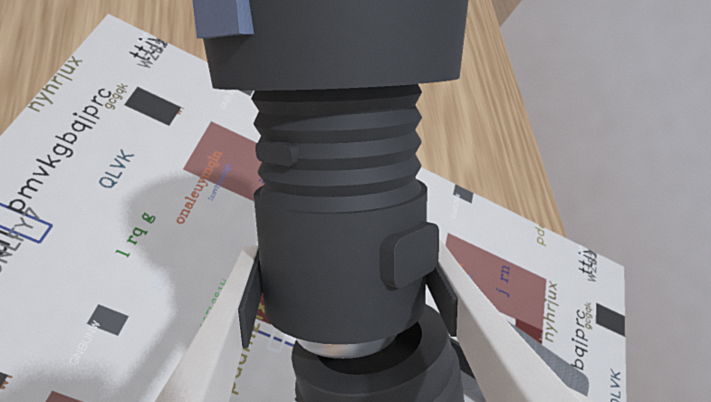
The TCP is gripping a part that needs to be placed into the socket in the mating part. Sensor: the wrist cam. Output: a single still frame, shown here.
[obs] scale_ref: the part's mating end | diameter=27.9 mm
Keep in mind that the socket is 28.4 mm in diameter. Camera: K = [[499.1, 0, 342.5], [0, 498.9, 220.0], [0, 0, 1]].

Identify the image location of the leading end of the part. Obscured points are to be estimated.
[346, 329]
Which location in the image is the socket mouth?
[368, 338]
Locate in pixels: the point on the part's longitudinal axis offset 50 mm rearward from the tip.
[338, 138]
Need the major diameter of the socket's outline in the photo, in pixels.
108 px
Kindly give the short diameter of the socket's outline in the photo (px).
64 px
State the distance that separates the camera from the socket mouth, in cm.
13.6 cm
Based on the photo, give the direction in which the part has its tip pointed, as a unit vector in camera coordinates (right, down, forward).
[0.04, 0.95, 0.31]
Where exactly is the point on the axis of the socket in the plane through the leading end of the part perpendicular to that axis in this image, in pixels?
[365, 325]
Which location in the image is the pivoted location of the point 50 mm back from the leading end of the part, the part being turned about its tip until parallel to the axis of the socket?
[301, 145]
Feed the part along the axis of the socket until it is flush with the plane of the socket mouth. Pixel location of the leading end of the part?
[349, 342]
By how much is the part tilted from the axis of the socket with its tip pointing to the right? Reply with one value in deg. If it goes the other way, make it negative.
-10
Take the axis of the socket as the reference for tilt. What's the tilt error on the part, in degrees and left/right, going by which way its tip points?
10° left
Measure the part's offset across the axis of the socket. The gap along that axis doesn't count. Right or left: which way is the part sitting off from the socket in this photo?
left
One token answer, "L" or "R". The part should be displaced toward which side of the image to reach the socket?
R
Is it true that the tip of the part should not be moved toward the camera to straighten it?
Yes
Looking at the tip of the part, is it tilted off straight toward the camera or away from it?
Toward
